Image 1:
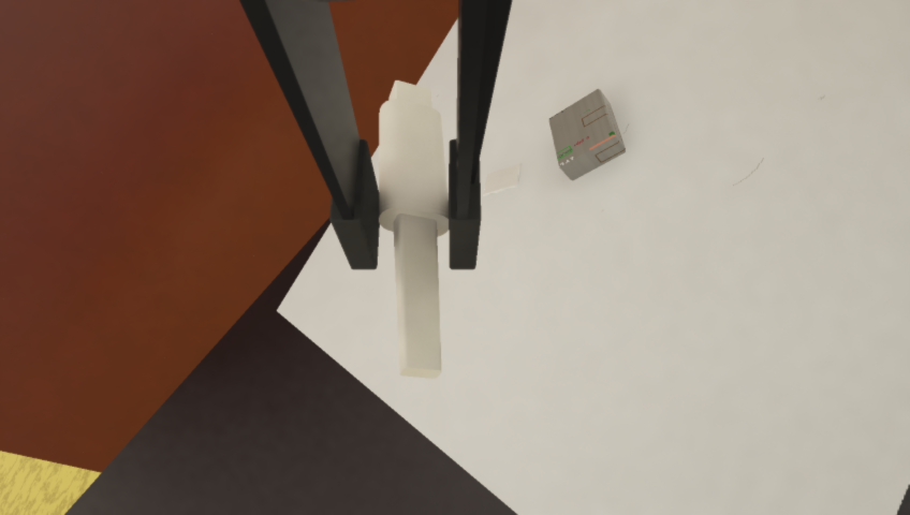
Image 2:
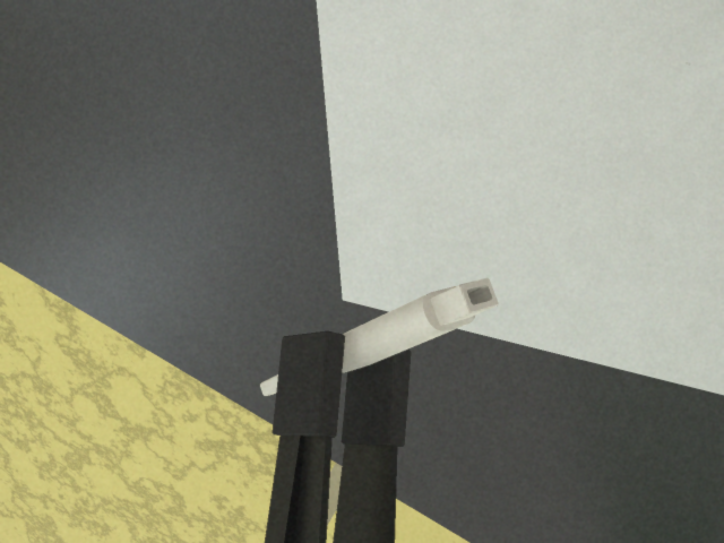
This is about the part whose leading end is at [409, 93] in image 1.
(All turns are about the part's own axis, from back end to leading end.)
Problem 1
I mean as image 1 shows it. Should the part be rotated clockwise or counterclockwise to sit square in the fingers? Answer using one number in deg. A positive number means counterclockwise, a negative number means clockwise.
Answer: 21
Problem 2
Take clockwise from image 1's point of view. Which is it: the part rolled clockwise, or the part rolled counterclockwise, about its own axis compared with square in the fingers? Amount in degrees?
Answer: clockwise, 21°
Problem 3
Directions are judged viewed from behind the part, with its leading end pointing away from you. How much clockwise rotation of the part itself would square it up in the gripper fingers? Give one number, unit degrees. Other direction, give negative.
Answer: -21
